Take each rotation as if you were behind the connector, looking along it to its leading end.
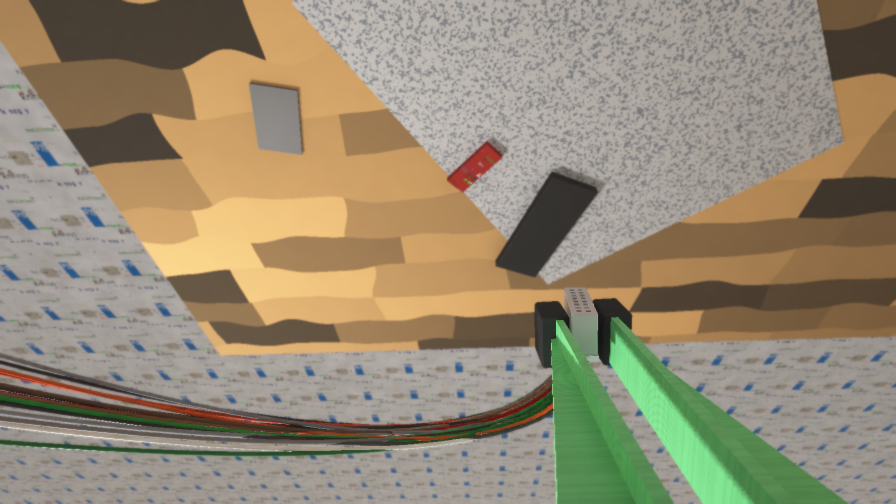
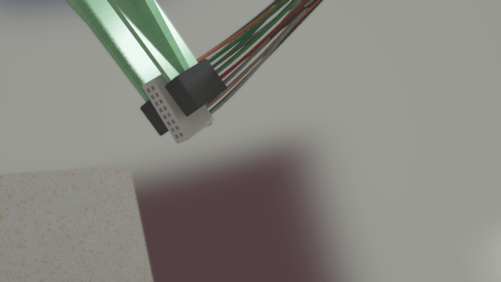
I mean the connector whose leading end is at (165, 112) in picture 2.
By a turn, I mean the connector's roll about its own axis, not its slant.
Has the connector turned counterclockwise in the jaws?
Yes
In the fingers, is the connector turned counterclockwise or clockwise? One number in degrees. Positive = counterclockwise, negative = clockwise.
+8
